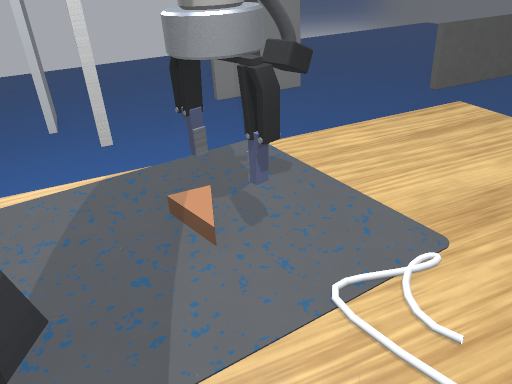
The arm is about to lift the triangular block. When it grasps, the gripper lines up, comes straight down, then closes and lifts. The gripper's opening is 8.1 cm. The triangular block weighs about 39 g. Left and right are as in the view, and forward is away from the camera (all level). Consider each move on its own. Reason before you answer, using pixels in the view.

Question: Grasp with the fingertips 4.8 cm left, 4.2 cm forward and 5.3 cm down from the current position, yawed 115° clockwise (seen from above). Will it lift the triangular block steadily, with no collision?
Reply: Open fingertips: (153, 202) and (225, 189)
Their height above the table: 0.8 cm
Way in: clear.
Between the pads: nothing. They close 0.3 cm to the side of it.
Answer: No.

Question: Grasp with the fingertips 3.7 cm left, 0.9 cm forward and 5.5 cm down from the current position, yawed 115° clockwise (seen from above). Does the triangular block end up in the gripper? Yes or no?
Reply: Open fingertips: (157, 218) and (234, 204)
Their height above the table: 0.6 cm
Way in: clear.
The fingers overlap it by 1.5 cm from their tips.
Width at the pads: 3.9 cm
Once gripped, the pads press on it about 15° from head-on.
Weight: about 39 g
Center of mass: (197, 210), 0.7 cm horizontally from the middle of where it's gripped
The pads can hold that.
Answer: Yes

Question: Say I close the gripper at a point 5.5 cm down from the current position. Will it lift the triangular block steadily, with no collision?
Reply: Open fingertips: (208, 201) and (257, 229)
Their height above the table: 0.6 cm
Way in: a finger hits the triangular block at (200, 190).
Answer: No
